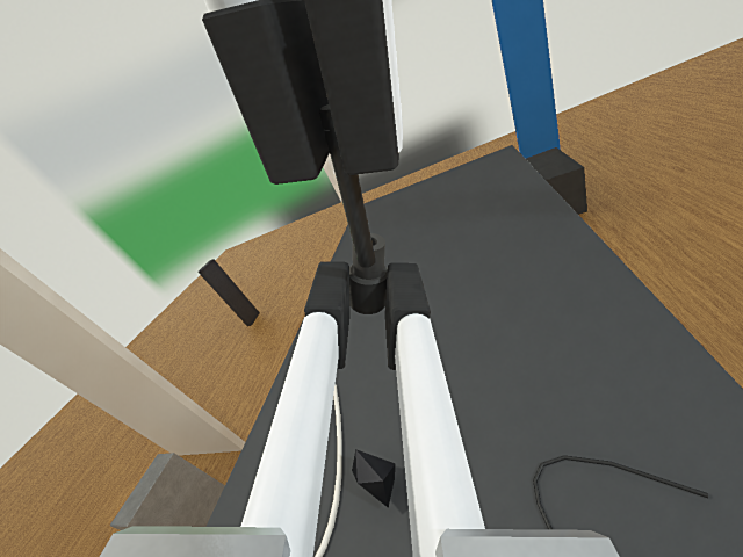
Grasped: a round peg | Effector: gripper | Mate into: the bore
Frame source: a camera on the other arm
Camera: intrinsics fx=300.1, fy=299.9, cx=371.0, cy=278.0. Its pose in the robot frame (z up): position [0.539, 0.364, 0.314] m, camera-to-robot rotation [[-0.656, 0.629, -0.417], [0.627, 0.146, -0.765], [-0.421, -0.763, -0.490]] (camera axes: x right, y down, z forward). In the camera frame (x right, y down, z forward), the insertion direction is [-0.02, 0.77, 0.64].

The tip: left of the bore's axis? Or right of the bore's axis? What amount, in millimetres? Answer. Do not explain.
0 mm
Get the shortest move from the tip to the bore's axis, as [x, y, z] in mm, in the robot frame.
[-8.0, -7.1, 1.0]
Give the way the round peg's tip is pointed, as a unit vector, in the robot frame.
[0.06, -0.31, -0.95]
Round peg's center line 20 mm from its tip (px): (350, 190)
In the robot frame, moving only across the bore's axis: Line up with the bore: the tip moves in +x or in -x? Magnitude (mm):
-x, 8 mm
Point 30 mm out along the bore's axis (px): (370, 125)
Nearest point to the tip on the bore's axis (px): (368, 239)
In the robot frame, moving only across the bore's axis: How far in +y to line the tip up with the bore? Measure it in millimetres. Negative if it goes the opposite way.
-7
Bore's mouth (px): (368, 241)
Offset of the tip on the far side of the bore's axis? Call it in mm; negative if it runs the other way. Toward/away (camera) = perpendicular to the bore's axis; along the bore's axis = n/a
-11
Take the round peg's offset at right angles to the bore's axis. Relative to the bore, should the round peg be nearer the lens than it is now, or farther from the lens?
Farther
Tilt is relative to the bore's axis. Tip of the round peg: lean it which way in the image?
Left
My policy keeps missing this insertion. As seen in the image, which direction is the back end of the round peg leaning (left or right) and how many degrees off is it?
Left, 11 degrees
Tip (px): (367, 262)
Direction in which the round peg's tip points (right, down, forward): [0.17, 0.72, 0.68]
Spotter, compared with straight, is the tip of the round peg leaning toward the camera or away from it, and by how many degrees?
Away from the camera, 4°
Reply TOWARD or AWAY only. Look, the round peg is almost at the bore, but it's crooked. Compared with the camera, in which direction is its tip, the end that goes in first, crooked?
AWAY
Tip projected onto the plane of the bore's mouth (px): (367, 264)
